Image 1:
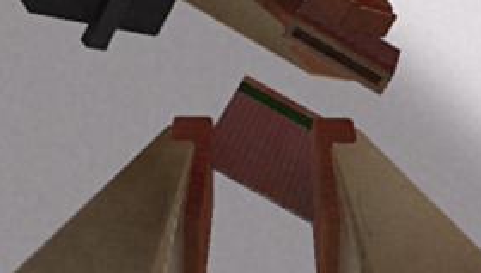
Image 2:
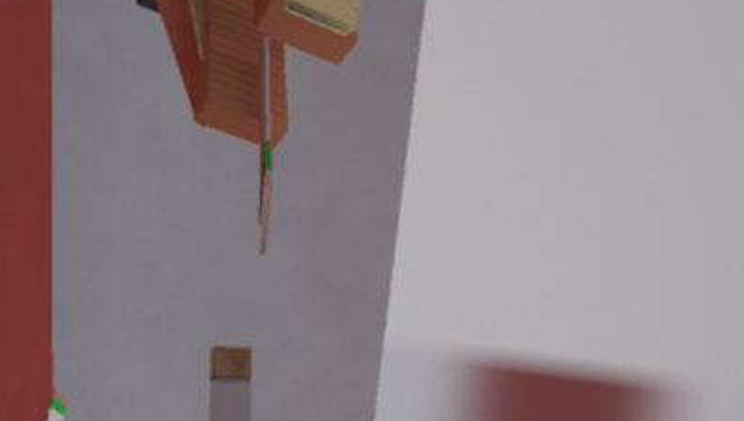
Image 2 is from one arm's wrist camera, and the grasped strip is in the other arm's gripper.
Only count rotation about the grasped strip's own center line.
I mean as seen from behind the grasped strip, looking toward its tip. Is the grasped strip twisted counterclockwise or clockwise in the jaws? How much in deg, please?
clockwise, 27°
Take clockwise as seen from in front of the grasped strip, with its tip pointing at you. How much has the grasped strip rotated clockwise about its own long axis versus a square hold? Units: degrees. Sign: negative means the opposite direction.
-27
